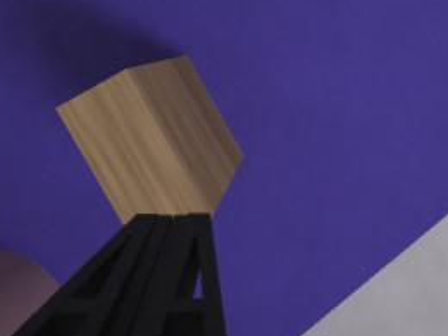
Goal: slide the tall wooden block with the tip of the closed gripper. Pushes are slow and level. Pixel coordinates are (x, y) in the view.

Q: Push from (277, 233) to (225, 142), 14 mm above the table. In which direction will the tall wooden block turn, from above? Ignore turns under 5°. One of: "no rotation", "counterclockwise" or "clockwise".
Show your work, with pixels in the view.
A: In the view, it goes mostly up.
The center of mass is at (168, 136). Projected to the push's height, it's at (186, 123).
The push's line passes right of the center of mass.
Pushing up, right of the center of mass, turns it counterclockwise.
Answer: counterclockwise
